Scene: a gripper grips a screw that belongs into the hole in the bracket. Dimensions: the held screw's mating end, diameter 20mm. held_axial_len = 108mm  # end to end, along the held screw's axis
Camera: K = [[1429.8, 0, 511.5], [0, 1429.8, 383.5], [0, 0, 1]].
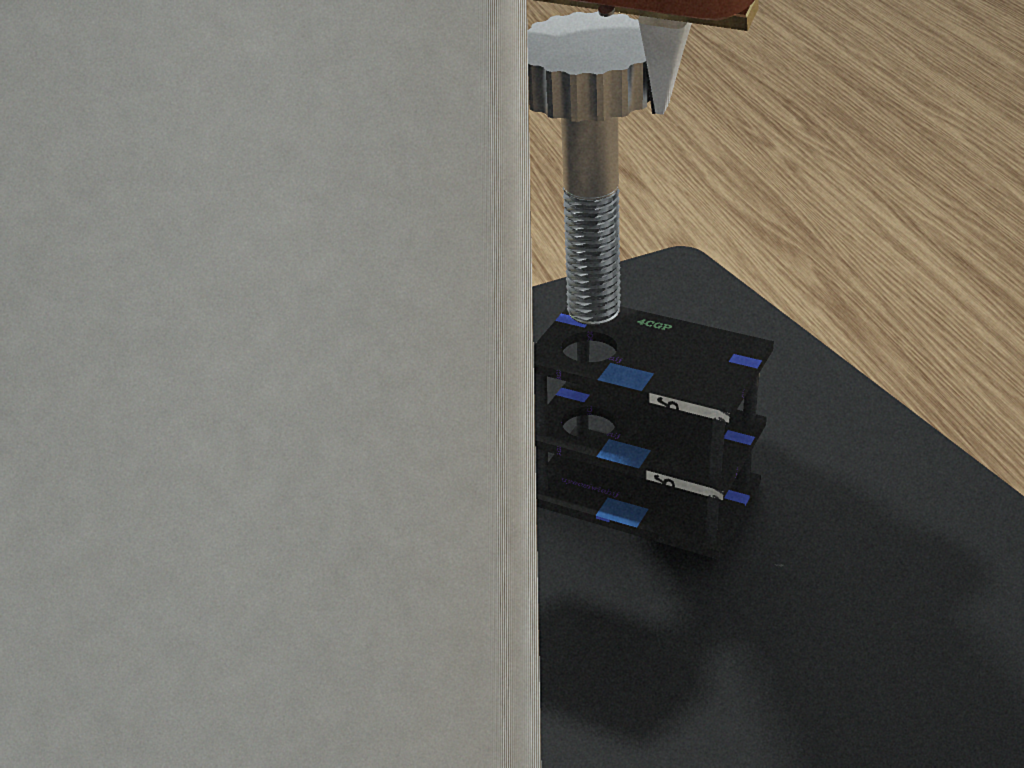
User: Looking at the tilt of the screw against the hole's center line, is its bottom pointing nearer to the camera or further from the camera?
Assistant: further

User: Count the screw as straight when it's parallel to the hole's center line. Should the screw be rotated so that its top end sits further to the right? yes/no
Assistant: yes

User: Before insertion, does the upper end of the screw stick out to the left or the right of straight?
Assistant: left

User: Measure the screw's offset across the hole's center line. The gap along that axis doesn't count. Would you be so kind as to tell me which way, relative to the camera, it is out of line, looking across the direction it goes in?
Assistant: Away from the camera

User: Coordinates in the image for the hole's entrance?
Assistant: [589, 346]

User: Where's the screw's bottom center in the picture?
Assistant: [593, 311]

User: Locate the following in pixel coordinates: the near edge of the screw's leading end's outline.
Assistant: [593, 325]

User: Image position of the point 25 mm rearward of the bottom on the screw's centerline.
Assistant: [592, 254]

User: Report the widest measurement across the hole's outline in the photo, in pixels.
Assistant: 56

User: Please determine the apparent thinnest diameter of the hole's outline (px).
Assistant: 30

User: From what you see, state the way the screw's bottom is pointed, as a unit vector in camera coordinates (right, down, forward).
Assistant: [0.05, 0.79, 0.62]

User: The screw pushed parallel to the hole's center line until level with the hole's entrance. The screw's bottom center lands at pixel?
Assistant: [593, 341]

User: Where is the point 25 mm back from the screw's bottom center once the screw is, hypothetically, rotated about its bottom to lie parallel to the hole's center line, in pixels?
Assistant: [594, 252]

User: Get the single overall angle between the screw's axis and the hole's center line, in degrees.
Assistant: 4
